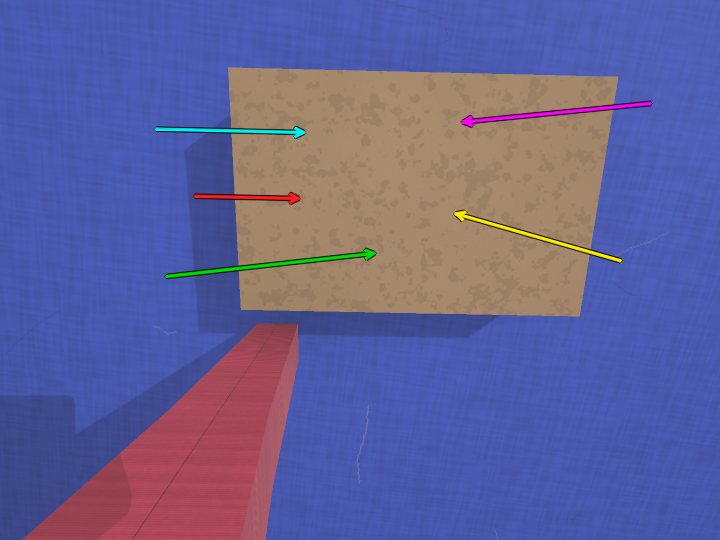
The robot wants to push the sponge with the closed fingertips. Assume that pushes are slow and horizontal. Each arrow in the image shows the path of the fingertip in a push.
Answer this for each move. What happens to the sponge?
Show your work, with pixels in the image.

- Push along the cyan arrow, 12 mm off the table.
Center of mass: (410, 199)
Path: (156, 129) to (303, 132)
Looking along the push, its line passes 20 mm left of the center of mass.
Pushing on the left turns it clockwise.
Answer: It slides, and turns clockwise by about 5° (seen from above).
